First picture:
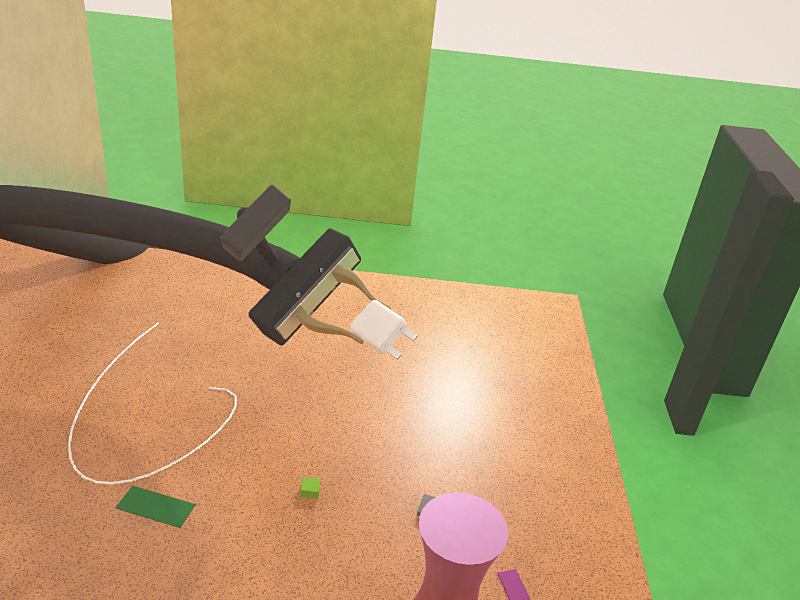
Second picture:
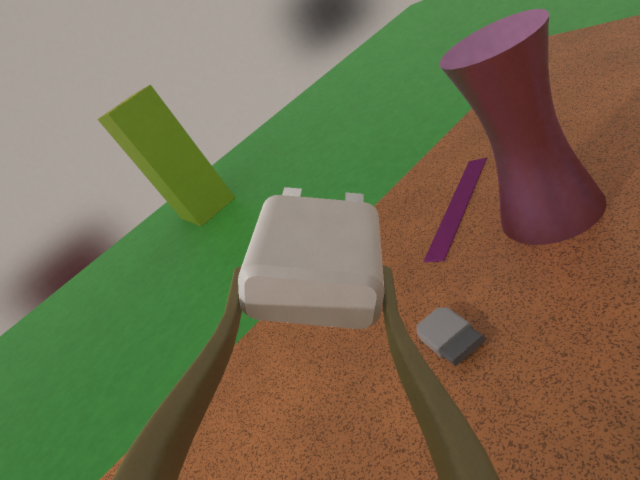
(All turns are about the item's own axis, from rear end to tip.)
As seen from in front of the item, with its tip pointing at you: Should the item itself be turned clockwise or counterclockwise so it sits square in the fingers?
Clockwise
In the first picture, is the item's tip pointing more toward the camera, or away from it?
Toward
